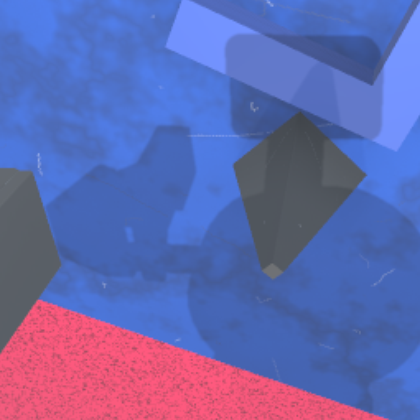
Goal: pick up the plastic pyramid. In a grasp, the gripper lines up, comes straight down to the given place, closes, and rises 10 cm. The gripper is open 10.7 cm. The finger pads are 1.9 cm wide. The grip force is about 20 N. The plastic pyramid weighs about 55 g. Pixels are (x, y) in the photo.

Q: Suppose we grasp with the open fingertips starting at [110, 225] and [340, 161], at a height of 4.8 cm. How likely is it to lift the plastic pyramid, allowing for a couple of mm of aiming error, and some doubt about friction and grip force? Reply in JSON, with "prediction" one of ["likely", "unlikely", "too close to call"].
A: {"prediction": "unlikely"}
